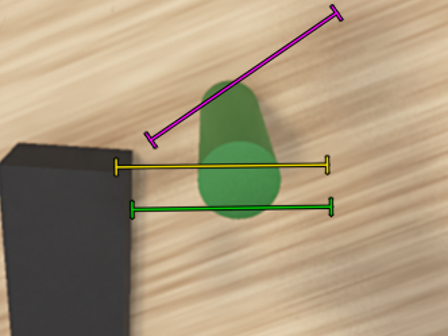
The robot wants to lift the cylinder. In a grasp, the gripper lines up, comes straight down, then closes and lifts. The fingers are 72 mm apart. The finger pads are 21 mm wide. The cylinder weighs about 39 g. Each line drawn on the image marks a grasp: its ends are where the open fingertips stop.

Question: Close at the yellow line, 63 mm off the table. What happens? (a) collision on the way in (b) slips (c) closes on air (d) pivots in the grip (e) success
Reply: e
